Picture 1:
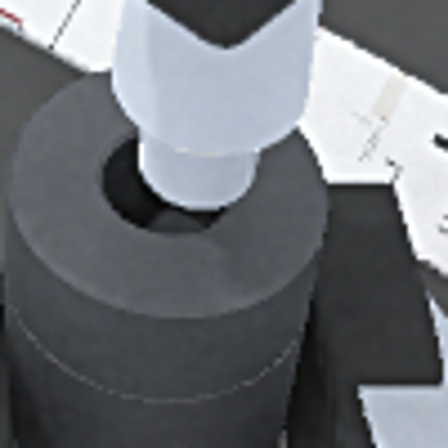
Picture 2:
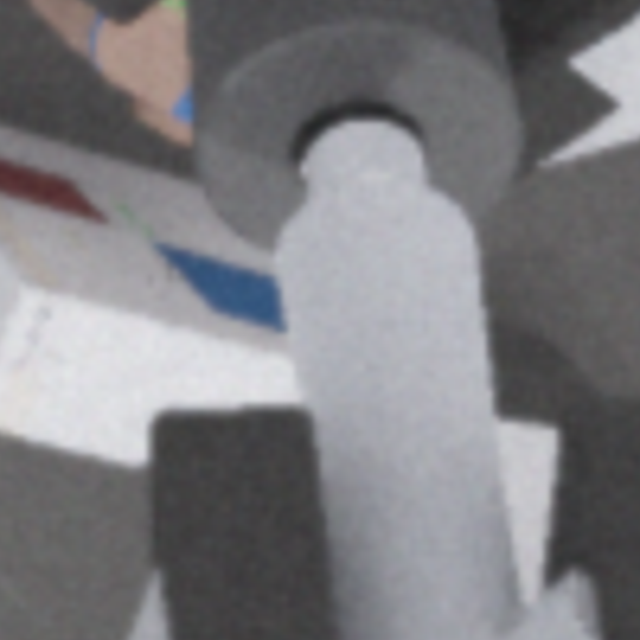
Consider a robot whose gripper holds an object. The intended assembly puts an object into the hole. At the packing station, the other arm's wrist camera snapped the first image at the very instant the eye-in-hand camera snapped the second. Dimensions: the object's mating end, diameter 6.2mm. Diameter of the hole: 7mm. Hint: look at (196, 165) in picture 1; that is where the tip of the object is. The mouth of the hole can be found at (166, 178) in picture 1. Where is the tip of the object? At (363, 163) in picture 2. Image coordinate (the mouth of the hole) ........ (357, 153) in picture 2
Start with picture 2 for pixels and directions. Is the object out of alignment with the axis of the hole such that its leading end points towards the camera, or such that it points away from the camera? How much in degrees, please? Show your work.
Leading end at (363, 163)
20 mm back along its center line: (400, 443)
If it were straight, that would be at (402, 446)
The difference has a component of 2.6 px towards the camera
At about 14.87 px/mm, that's 2.6 / 14.87 = 0.2 mm
Its rear end leans asin(0.2 / 20) = 1° that way, so its leading end points away from the camera
=> 1° away

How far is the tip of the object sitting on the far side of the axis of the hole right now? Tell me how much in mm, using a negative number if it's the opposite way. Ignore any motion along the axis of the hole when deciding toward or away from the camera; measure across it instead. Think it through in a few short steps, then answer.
Picture 2: leading end at (363, 163), hole at (357, 153)
Picture 1: leading end at (196, 165), hole at (166, 178)
Let g be the gap along the axis, d the offset away from picture 2's camera, and s the offset to the right in picture 2
s ≈ 0.2 mm
In picture 2 it looks 0.5 mm out along the axis: 0.66 g + 0.75 d = 0.5
In picture 1 it looks 1.4 mm across the axis (right is positive): -0.89 d - 0.45 s = 1.4
Solving: g = 2.7 mm, d = -1.7 mm
=> -1.7

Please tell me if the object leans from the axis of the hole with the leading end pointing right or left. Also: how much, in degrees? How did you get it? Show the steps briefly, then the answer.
Leading end at (363, 163)
20 mm back along its center line: (400, 443)
If it were straight, that would be at (402, 446)
The difference has a component of 1.7 px left
At about 21.53 px/mm, that's 1.7 / 21.53 = 0.1 mm
Its rear end leans asin(0.1 / 20) = 0° that way
=> 0°
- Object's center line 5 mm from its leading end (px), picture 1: (205, 104)
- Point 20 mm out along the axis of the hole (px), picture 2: (395, 428)
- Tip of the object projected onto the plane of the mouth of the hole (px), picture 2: (358, 128)
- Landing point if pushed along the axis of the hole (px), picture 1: (191, 197)
